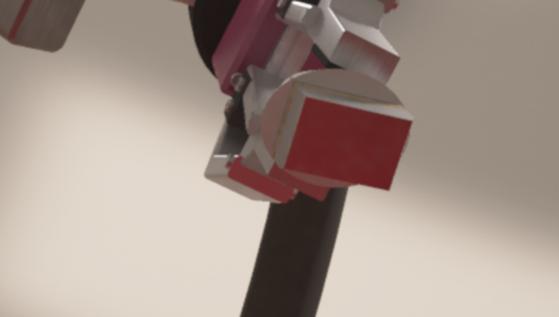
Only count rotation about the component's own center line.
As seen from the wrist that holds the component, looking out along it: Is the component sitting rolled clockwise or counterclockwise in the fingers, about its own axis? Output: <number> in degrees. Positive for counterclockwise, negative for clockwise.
-12

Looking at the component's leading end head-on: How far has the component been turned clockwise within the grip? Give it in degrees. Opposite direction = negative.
-12
